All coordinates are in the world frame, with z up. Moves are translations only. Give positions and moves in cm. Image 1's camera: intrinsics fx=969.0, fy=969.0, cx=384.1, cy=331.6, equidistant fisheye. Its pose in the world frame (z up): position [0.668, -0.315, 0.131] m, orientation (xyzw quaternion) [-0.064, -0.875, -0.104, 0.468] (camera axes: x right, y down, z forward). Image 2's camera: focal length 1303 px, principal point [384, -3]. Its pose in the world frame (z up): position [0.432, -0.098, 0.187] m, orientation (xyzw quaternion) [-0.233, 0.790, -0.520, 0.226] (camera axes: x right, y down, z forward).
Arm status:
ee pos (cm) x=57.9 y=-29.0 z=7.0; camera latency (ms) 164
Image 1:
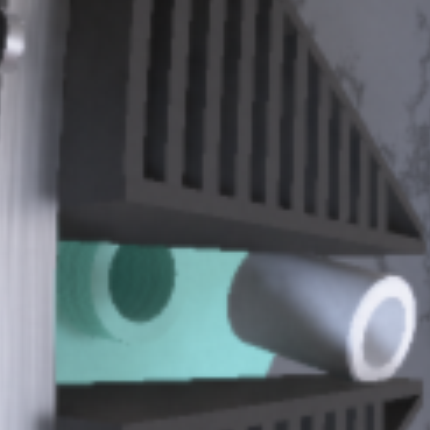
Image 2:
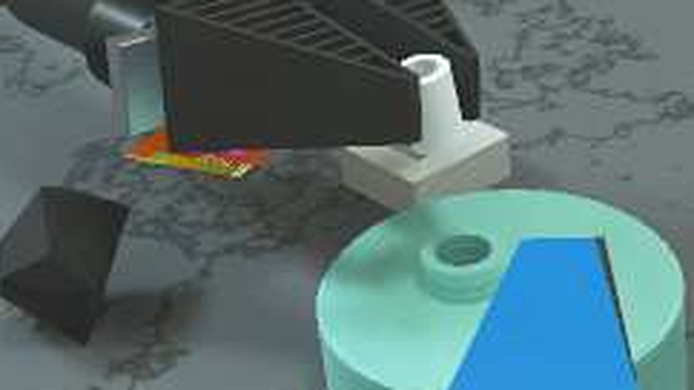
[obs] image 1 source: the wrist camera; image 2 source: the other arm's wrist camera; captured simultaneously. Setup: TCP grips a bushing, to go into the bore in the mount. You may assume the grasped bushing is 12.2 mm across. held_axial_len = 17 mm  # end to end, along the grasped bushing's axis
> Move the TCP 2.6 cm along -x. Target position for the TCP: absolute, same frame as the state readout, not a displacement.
x=55.3 y=-29.0 z=7.0
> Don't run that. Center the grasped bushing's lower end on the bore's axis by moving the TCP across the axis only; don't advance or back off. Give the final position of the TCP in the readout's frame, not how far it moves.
x=57.5 y=-28.9 z=7.0
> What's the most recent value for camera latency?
164 ms
